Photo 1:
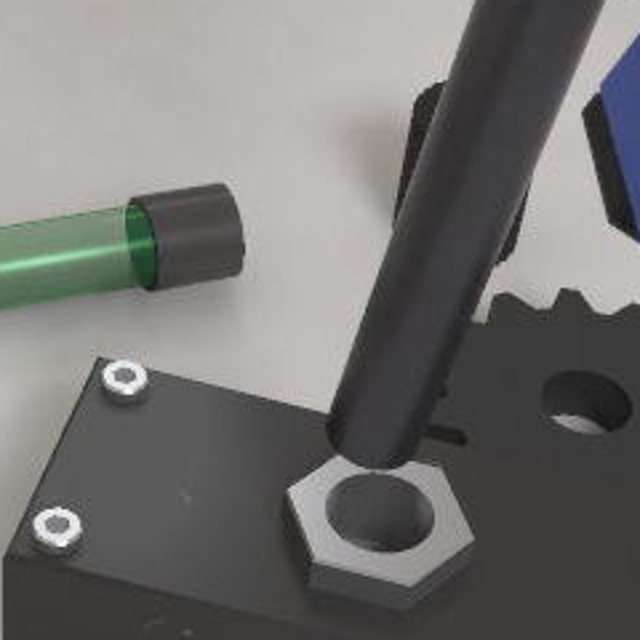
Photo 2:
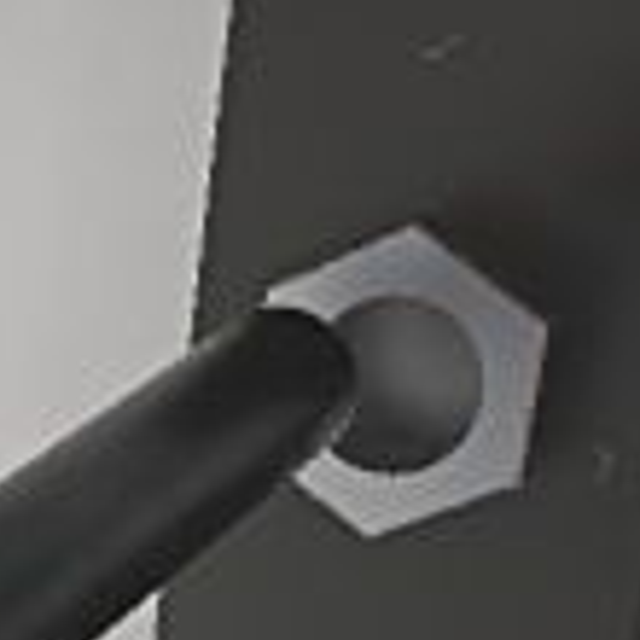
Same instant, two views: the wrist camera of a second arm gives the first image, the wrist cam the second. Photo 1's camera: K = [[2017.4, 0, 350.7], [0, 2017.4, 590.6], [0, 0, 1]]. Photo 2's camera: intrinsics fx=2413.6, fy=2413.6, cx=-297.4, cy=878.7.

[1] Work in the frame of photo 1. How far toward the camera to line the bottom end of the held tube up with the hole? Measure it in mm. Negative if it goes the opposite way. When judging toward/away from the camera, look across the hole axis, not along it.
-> -4.4

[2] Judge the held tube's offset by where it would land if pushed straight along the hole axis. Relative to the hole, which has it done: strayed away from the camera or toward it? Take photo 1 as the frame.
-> toward

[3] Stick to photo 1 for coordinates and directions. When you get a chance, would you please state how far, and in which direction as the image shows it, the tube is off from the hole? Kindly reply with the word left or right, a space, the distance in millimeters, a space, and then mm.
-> left 2.9 mm

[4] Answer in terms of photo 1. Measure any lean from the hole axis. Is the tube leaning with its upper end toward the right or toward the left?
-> Its upper end is leaning toward the right.

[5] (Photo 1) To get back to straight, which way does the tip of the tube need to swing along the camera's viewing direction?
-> Toward the camera

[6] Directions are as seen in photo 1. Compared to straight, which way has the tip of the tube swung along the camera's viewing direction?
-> Away from the camera
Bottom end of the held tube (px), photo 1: (372, 432)
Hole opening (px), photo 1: (379, 512)
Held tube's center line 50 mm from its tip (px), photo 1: (488, 133)
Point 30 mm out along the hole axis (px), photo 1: (414, 340)
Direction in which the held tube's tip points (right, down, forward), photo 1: [-0.23, 0.56, 0.80]
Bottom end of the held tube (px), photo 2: (282, 383)
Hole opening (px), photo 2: (391, 386)
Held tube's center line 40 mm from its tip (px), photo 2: (52, 557)
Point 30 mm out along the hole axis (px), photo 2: (295, 456)
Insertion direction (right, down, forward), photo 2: [0.46, -0.33, 0.82]
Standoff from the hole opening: 17.9 mm
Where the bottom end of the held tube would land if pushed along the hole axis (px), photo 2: (340, 347)
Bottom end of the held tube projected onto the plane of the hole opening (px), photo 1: (353, 531)

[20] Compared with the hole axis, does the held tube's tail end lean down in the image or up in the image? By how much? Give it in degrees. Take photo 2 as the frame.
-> Down, 7 degrees

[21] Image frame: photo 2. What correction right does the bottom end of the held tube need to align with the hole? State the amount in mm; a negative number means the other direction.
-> +4.5

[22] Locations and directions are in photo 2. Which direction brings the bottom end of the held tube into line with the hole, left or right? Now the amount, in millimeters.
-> Right, 4.5 mm
